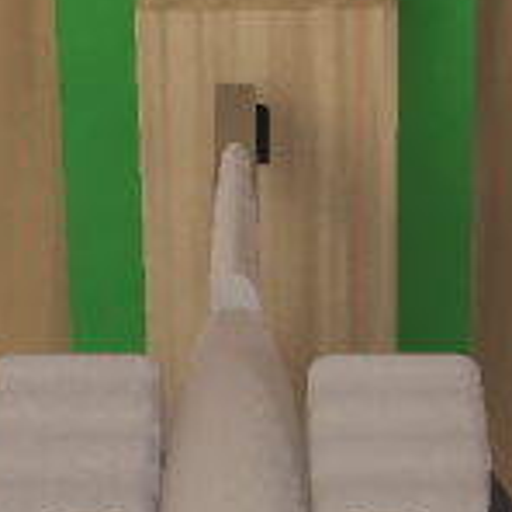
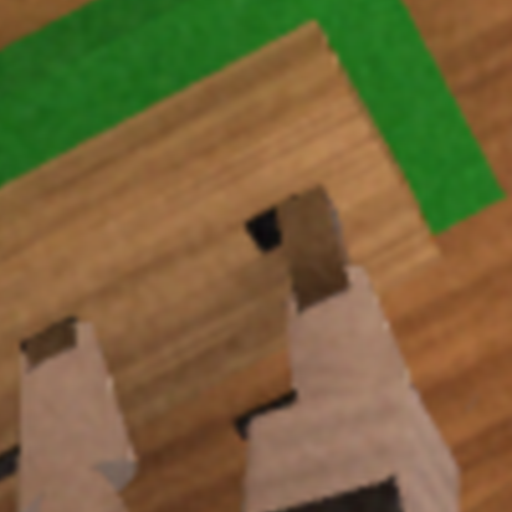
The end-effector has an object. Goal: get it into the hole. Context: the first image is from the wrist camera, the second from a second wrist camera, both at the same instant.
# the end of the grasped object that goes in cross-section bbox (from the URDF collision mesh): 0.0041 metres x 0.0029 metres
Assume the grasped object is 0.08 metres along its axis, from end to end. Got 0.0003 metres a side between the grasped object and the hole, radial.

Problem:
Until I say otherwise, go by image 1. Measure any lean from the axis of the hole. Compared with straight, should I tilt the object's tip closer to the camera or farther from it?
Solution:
Farther from the camera.

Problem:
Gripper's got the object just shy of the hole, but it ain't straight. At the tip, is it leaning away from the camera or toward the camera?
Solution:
Toward

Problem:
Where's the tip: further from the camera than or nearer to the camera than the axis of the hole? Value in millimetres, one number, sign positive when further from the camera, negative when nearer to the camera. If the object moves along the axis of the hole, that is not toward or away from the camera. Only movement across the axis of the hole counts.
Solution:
-2.5

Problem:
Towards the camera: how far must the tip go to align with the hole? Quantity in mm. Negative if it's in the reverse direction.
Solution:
-2.5
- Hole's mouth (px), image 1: [244, 135]
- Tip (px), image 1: [235, 107]
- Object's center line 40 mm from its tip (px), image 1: [235, 501]
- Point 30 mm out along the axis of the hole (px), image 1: [247, 380]
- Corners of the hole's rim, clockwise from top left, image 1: [220, 106], [268, 105], [269, 164], [221, 165]
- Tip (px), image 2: [305, 207]
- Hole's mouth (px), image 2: [279, 224]
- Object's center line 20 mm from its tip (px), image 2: [347, 380]
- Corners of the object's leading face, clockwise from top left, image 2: [273, 205], [322, 182], [336, 209], [289, 231]
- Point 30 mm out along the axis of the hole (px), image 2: [371, 492]
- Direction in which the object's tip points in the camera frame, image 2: [-0.20, -0.46, 0.87]
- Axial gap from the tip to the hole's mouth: 0.5 mm
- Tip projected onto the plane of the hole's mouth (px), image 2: [304, 203]
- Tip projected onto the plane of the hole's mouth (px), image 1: [235, 104]
